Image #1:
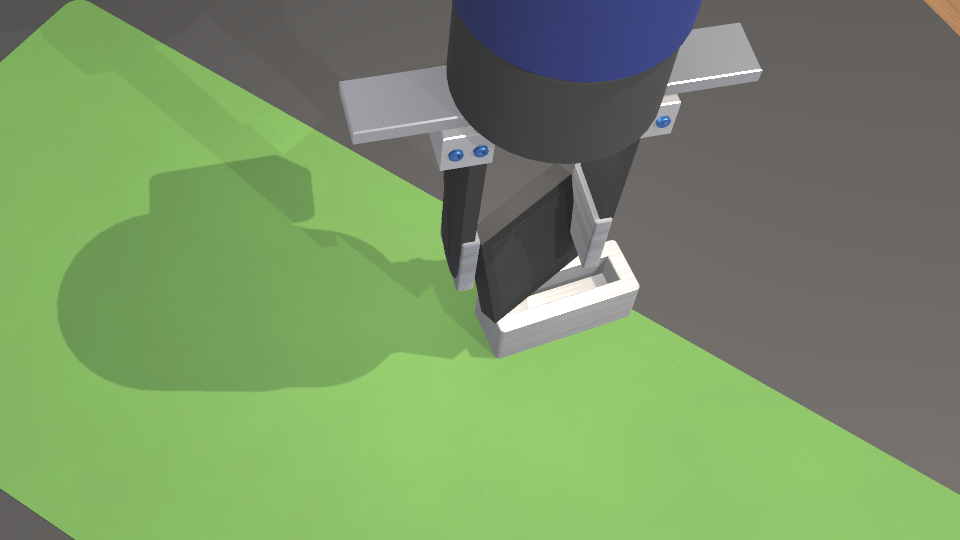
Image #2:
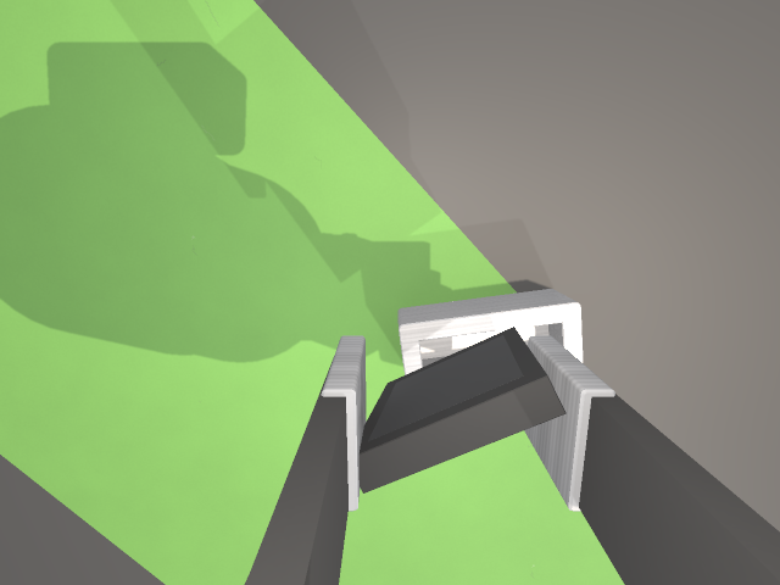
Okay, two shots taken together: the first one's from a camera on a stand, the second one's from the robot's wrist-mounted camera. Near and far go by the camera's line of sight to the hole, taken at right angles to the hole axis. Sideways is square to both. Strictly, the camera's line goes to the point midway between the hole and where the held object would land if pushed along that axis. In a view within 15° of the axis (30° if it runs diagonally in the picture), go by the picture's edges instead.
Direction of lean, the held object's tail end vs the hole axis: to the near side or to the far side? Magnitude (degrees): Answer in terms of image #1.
1° to the far side

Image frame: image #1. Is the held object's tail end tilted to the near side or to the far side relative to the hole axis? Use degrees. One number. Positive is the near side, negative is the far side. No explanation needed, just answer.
-1

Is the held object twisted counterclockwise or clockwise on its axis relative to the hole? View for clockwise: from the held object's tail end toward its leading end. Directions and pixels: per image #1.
counterclockwise

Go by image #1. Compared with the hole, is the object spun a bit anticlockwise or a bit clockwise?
anticlockwise

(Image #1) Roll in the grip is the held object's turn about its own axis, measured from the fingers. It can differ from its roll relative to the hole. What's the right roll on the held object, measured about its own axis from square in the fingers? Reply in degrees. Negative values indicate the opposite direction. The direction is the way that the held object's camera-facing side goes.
27

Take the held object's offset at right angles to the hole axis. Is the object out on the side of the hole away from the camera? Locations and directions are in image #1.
No

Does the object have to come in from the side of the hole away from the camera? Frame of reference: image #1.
No

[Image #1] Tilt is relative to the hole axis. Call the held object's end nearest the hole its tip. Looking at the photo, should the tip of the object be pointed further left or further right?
It should be pointed further left.

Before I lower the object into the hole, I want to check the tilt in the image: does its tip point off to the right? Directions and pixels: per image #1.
Yes

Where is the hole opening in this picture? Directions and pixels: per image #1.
[559, 284]

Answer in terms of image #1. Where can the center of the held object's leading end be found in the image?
[530, 283]

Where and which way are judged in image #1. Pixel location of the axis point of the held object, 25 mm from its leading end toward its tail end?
[525, 245]

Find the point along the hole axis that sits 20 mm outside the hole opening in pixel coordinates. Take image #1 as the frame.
[566, 257]

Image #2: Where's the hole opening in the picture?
[492, 348]

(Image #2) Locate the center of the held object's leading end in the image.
[454, 366]

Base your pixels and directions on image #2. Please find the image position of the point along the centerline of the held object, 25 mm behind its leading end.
[452, 393]

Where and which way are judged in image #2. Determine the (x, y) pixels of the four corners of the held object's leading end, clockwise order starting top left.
[387, 382], [513, 326], [525, 349], [398, 405]

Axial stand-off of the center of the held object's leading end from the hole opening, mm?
9.7 mm

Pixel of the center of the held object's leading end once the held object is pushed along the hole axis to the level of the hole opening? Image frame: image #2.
[450, 356]

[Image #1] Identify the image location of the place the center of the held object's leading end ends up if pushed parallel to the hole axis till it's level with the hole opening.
[527, 296]
